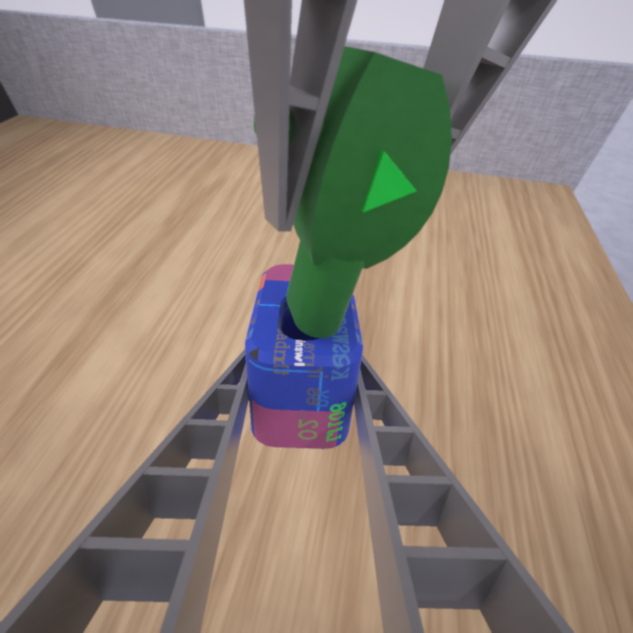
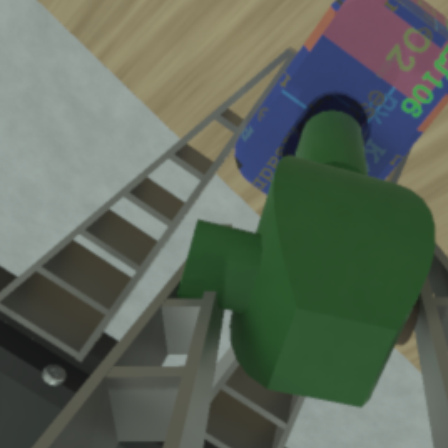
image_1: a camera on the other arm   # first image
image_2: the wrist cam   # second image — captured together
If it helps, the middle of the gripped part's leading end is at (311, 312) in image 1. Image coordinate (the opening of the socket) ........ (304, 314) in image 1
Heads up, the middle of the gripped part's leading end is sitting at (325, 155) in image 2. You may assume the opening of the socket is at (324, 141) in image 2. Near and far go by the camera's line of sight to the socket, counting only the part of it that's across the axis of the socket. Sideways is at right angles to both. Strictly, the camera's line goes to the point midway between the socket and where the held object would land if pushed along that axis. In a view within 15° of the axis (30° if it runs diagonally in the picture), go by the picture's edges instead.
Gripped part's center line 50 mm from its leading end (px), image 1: (383, 80)
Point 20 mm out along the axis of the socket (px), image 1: (308, 240)
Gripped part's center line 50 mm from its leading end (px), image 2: (330, 343)
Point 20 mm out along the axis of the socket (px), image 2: (306, 181)
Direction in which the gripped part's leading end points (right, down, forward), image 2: [-0.04, -0.48, 0.88]
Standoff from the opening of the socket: 1.5 mm
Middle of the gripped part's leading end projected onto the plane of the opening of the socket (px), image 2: (326, 152)
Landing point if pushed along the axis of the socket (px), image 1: (311, 317)

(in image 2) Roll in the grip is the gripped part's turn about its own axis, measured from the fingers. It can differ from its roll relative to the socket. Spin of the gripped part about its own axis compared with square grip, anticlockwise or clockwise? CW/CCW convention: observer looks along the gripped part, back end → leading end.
Clockwise

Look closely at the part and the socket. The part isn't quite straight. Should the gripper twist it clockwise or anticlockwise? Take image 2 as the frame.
clockwise

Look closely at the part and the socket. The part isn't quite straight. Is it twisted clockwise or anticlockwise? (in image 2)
anticlockwise

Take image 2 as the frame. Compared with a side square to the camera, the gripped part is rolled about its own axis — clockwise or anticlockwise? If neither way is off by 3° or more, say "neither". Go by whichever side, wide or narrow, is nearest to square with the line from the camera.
Clockwise

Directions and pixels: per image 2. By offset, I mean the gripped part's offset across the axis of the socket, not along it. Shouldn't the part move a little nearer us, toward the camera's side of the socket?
Yes

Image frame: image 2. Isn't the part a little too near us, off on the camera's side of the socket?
No

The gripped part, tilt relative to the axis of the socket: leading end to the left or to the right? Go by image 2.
Left

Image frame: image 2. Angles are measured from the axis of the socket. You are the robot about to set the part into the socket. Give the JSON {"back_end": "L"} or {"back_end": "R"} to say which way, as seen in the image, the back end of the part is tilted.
{"back_end": "R"}

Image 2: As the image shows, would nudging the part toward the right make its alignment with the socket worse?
Yes

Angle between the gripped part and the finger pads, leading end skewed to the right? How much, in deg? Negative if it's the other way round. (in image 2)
0

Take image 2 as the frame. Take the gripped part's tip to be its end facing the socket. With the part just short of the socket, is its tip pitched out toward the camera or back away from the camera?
Out toward the camera
